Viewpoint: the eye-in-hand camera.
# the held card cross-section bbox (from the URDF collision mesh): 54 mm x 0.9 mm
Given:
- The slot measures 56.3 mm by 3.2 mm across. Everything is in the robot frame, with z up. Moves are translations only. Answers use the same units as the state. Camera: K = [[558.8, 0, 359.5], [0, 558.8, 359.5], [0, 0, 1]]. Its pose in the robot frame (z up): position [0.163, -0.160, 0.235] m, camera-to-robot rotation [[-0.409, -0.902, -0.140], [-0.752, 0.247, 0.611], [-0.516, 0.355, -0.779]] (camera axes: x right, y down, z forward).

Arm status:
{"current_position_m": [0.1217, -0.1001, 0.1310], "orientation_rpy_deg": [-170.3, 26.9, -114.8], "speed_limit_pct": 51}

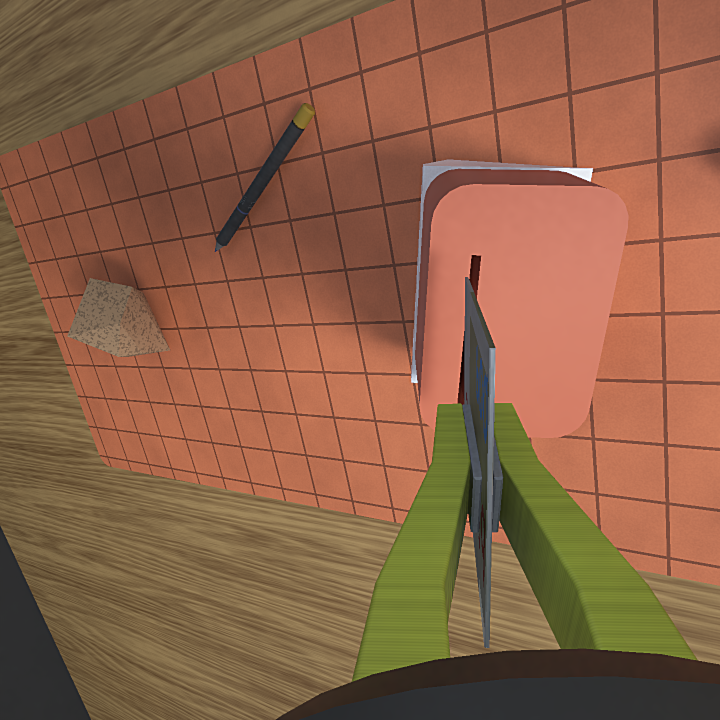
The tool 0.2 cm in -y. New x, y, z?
[0.1217, -0.1021, 0.1310]
